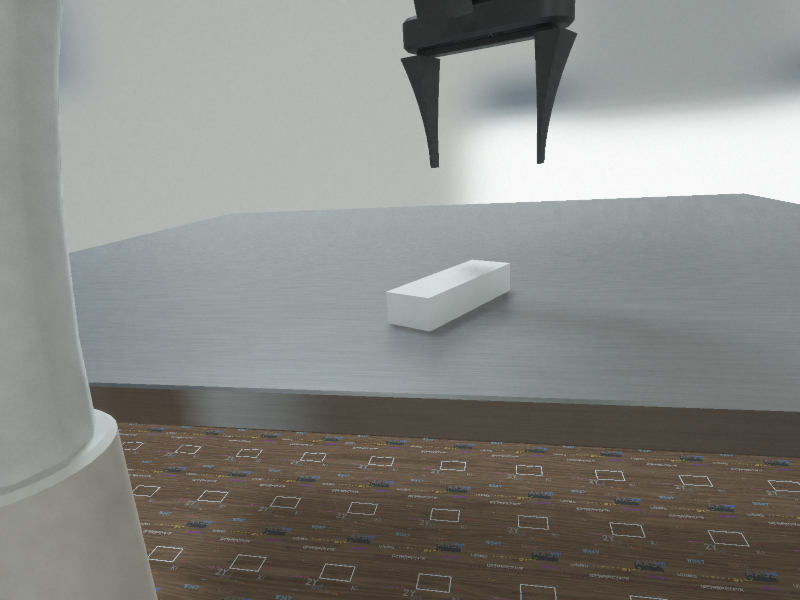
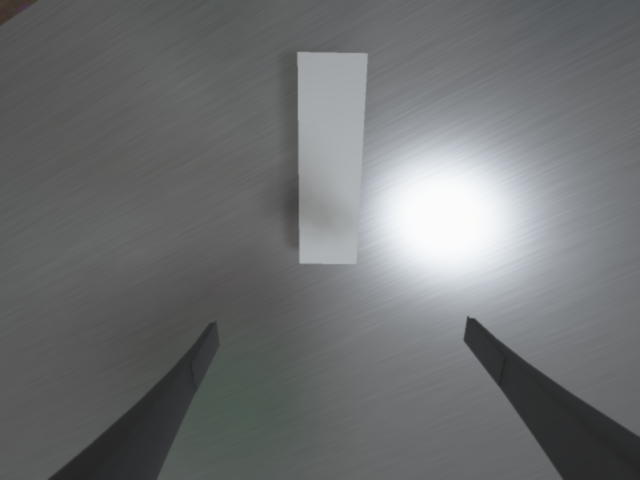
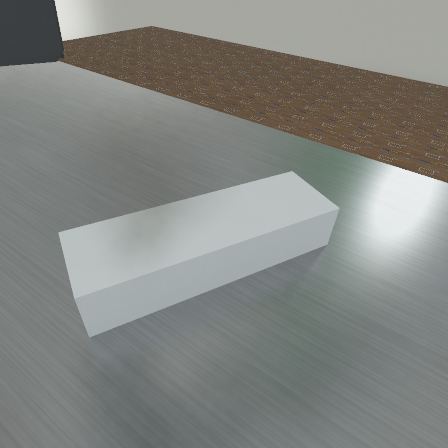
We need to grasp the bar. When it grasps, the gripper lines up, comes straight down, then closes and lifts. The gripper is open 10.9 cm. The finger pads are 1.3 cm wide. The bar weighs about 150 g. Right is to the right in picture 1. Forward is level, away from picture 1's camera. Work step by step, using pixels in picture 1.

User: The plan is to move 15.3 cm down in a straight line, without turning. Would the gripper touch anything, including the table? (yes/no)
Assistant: Path of the gripper's tip: [484, 165] to [486, 318]
Height above the table: 12.1 cm to -3.1 cm
After 12.1 cm, a finger hits the table at [437, 285].
Answer: yes
